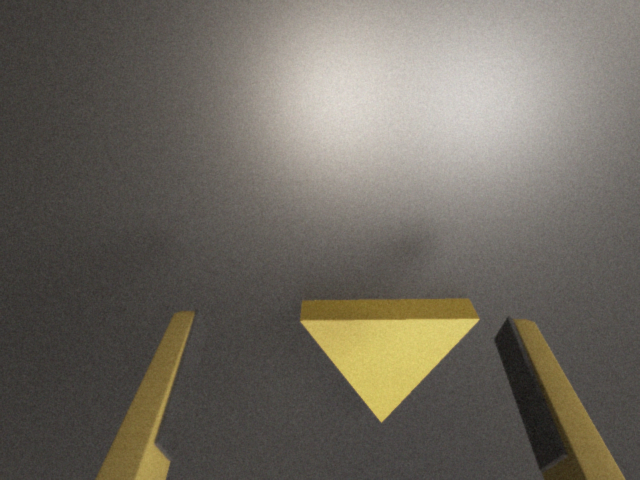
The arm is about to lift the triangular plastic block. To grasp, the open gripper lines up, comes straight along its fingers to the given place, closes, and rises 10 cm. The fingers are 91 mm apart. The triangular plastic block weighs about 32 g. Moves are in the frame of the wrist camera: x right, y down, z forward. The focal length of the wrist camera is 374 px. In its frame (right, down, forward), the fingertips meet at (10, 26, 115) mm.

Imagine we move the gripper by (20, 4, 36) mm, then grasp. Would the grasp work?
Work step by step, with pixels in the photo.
Open fingertips: (280, 311) and (505, 316)
Their height above the table: 17 mm
Way in: clear.
Between the pads: nothing. They close 2 mm short of it.
Answer: No.

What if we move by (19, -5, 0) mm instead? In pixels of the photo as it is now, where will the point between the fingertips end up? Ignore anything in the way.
(411, 307)

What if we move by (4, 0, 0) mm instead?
(364, 324)
